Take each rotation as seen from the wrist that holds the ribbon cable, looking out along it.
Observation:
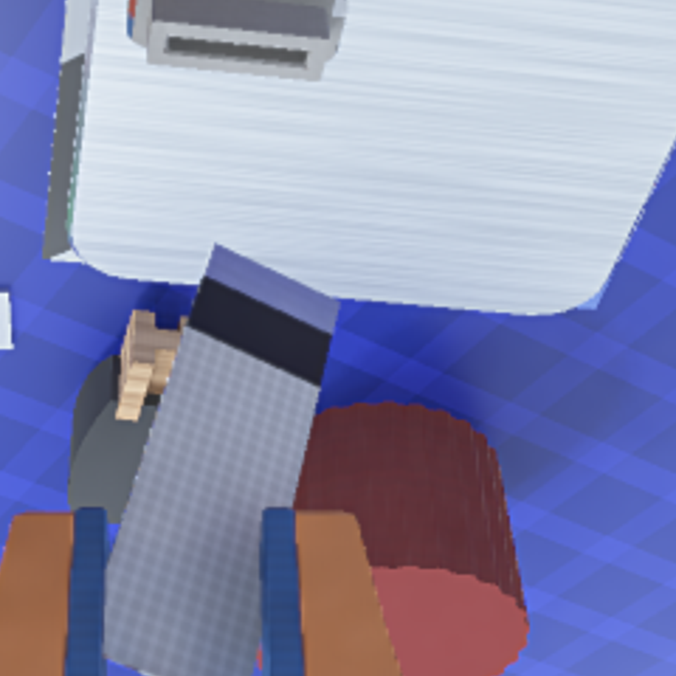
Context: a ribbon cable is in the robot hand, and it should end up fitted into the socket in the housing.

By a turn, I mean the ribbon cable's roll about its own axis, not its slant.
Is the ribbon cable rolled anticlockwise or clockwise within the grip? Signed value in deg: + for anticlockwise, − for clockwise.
-22
